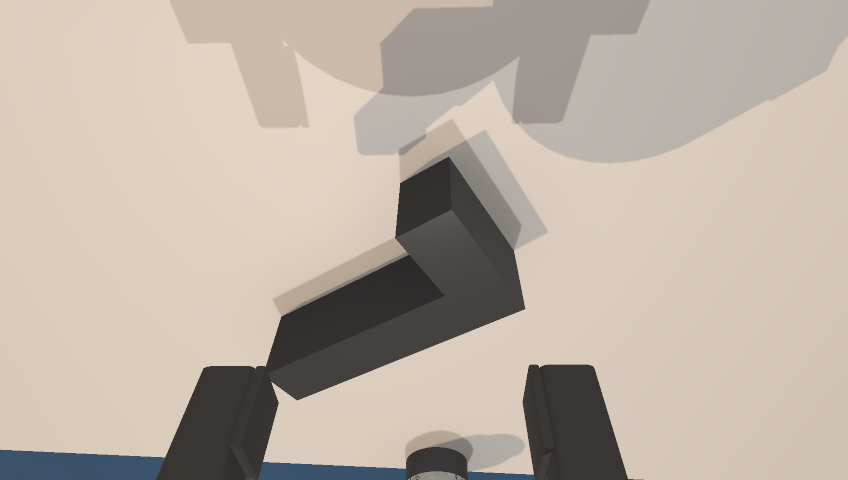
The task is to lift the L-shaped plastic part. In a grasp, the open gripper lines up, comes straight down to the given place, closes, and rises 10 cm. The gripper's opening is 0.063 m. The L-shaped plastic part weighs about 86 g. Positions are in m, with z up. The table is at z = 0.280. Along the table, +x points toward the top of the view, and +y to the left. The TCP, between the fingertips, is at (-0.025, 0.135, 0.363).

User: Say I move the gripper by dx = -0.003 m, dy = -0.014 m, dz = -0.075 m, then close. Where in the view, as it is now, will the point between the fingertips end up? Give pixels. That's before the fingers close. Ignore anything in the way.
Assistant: (447, 216)

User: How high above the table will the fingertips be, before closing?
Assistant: 0.008 m

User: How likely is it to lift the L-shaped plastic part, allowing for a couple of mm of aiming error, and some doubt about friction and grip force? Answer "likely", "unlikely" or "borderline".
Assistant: likely

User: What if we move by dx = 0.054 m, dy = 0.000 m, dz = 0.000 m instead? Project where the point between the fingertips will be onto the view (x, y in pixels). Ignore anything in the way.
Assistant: (388, 206)

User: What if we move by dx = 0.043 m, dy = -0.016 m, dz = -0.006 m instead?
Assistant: (470, 232)

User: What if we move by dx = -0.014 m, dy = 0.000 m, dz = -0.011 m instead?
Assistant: (402, 379)
